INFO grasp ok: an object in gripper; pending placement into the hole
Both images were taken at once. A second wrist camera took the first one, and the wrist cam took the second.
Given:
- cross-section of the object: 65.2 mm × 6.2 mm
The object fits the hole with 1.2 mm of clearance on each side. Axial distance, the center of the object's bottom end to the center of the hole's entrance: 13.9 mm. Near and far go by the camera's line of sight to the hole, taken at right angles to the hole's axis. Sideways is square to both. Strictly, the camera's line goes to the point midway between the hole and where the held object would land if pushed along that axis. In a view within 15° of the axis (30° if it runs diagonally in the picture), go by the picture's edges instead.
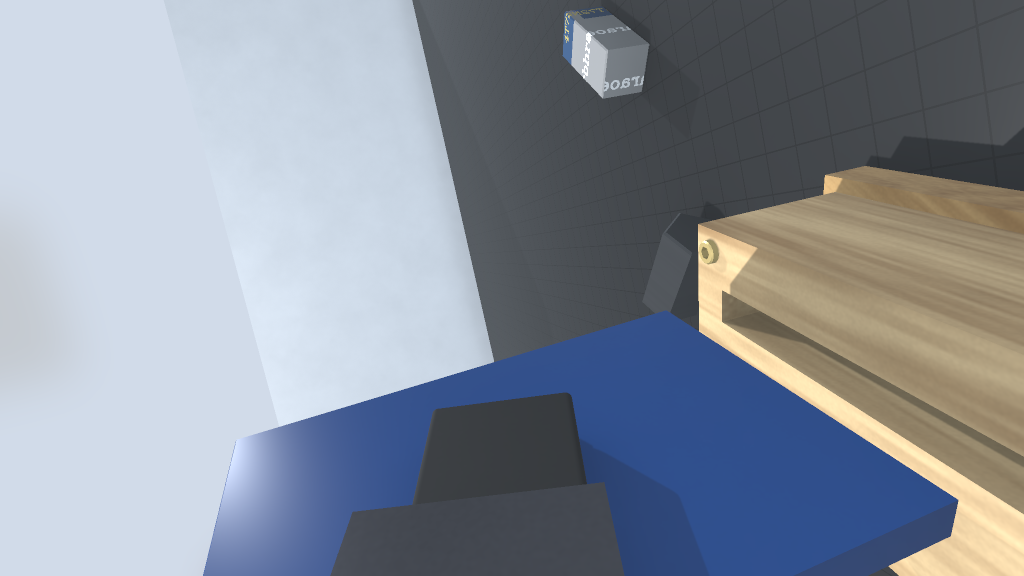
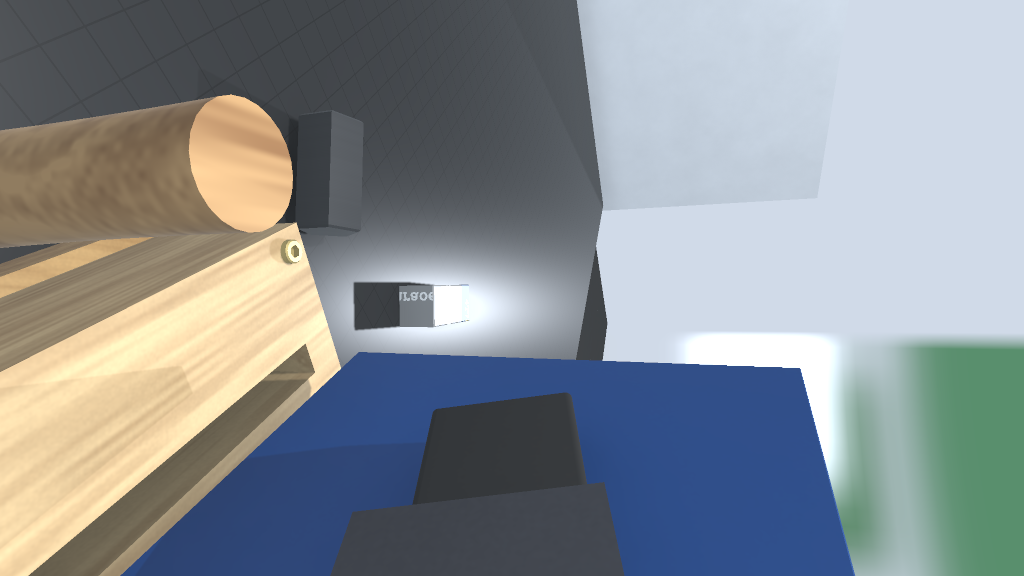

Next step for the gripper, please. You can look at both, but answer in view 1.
It's lined up and straight, so push it straight in.
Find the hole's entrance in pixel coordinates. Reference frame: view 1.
(834, 373)
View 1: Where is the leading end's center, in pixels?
(769, 390)
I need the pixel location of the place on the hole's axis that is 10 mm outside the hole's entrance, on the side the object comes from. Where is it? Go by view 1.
(788, 387)
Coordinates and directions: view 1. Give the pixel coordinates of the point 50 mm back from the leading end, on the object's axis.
(508, 484)
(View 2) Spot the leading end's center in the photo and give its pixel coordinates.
(268, 453)
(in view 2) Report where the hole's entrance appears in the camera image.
(209, 447)
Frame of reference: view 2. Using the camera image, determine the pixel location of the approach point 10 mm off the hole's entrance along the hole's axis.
(250, 451)
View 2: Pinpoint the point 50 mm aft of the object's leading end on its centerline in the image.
(515, 483)
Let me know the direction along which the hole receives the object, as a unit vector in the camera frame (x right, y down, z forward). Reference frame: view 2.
[-0.95, 0.02, 0.31]
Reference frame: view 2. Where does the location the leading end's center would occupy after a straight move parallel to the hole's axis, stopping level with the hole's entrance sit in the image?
(211, 448)
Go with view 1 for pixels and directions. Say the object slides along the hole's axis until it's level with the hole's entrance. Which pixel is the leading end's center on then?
(833, 370)
